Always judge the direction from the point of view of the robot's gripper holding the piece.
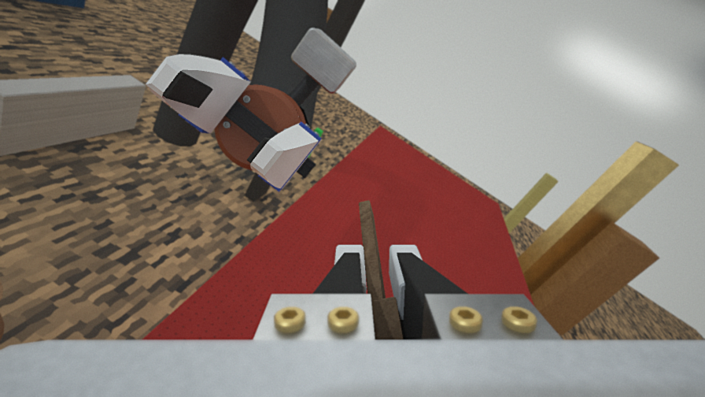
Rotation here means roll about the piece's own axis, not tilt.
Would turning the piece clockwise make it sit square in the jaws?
Yes
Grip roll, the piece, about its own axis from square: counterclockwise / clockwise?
Counterclockwise
